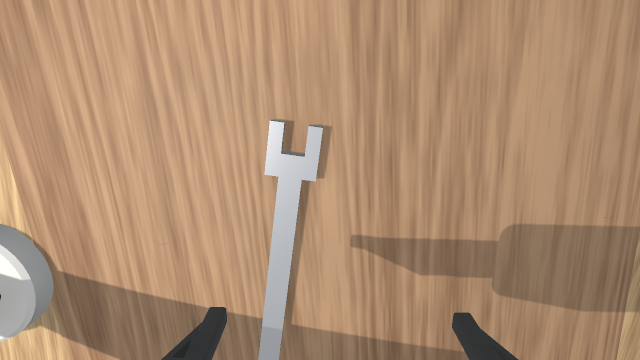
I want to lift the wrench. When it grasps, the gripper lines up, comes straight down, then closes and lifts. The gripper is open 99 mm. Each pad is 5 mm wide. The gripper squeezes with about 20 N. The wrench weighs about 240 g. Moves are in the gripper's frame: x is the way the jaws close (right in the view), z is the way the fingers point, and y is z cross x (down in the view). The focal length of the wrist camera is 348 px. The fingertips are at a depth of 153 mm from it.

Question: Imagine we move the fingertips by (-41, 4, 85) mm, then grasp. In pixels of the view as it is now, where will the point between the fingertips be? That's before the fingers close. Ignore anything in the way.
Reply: (273, 241)

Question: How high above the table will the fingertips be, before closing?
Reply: 17 mm

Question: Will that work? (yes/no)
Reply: no

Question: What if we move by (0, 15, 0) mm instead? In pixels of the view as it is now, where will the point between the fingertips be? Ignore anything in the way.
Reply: (337, 346)

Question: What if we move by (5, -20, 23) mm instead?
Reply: (349, 252)

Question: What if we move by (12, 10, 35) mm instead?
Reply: (357, 292)

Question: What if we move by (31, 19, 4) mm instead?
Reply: (405, 349)
